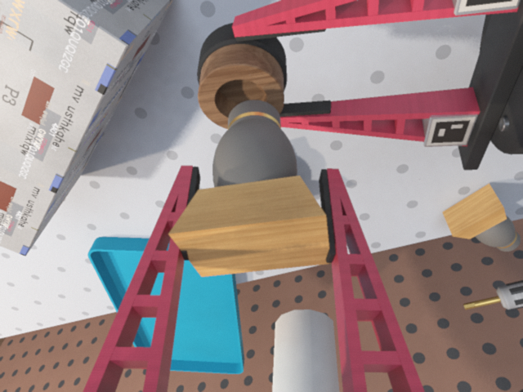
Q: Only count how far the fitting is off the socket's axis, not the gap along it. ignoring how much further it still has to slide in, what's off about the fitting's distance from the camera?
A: it's too far
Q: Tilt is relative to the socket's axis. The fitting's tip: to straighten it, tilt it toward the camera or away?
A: Toward, by 2°.
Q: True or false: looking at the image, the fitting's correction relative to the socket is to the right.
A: False
